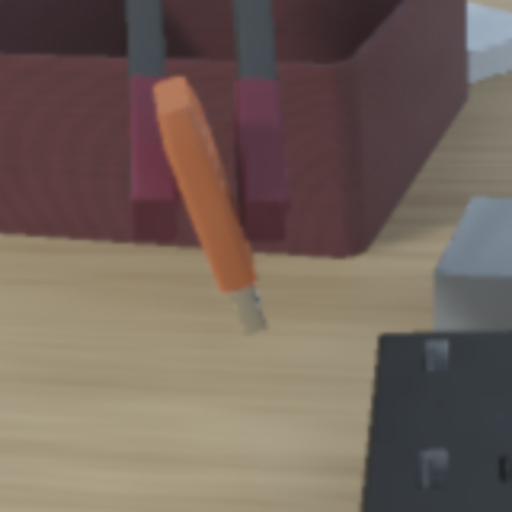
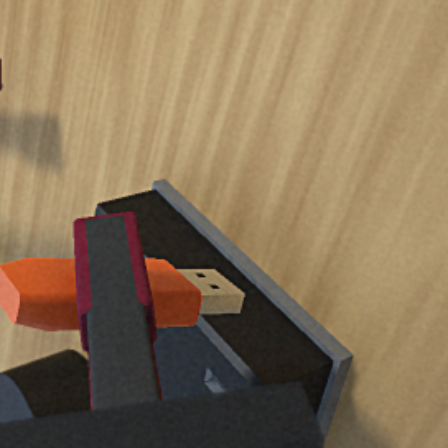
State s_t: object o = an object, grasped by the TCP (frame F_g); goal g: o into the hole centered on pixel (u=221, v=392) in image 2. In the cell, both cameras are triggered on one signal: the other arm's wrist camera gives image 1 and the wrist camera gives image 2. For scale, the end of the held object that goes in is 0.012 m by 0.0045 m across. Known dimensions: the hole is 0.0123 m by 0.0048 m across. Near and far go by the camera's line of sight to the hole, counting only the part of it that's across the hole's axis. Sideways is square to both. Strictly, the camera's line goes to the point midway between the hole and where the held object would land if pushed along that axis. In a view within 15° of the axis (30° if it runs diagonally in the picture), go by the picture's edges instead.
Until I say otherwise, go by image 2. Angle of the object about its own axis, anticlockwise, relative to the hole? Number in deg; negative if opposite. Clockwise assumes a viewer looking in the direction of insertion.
+12

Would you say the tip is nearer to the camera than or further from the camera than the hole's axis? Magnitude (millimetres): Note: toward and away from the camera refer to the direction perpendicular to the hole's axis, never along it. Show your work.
Image 2: tip at (227, 290), hole at (221, 392)
Image 1: tip at (253, 317), hole at (435, 355)
Let g be the gap along the axis, d the offset away from image 2's camera, and s the offset downward in image 2
s ≈ -19.8 mm
In image 2 it looks -9.3 mm out along the axis: 0.85 g + 0.52 d + 0.03 s = -9.3
In image 1 it looks 8.5 mm out along the axis: 0.88 g - 0.3 d + 0.37 s = 8.5
Solving: g = 7.9 mm, d = -29.6 mm
Final answer: nearer, 29.6 mm

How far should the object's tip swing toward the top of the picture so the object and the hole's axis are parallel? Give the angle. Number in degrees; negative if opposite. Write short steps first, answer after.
Tip at (227, 290)
30 mm back along its center line: (100, 292)
If it were straight, that would be at (105, 332)
The difference has a component of 38.5 px toward the top of the picture
At about 5.31 px/mm, that's 38.5 / 5.31 = 7.3 mm
Its tail end leans asin(7.3 / 30) = 14° that way, so its tip points toward the bottom of the picture
Final answer: +14

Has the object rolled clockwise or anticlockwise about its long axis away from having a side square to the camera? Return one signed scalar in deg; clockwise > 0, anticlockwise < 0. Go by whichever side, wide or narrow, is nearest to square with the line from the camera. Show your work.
Across its tip, its midline runs from (224, 300) to (229, 280)
Square to the camera, that would run from (227, 301) to (226, 279)
So it's rolled about 26° clockwise
Final answer: +26
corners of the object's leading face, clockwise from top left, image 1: (239, 305), (261, 298), (268, 330), (246, 337)
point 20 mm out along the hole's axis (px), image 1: (433, 262)
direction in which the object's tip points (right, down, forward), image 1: [0.28, 0.74, 0.61]
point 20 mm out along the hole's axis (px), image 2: (150, 422)
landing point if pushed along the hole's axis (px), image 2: (256, 280)
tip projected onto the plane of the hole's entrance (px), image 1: (257, 353)

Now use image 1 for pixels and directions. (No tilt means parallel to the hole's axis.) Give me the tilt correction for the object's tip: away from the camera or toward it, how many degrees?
Toward the camera, 8°

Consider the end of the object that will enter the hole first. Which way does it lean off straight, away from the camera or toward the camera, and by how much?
Away from the camera, 8°
